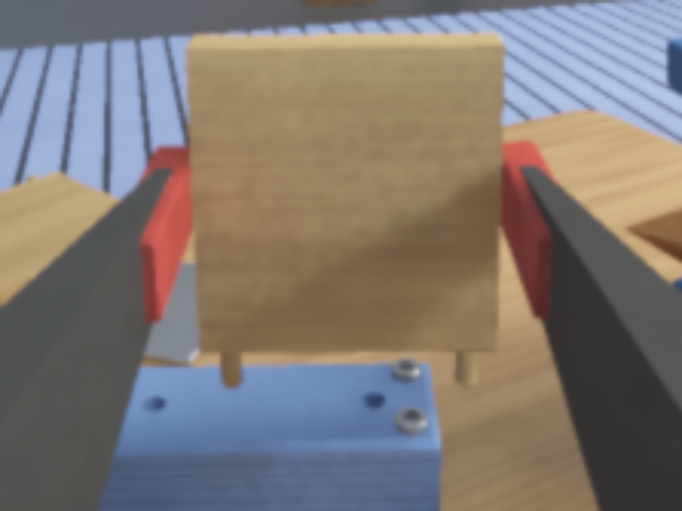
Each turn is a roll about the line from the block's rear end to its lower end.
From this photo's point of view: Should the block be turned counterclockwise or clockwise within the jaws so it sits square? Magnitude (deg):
0 degrees
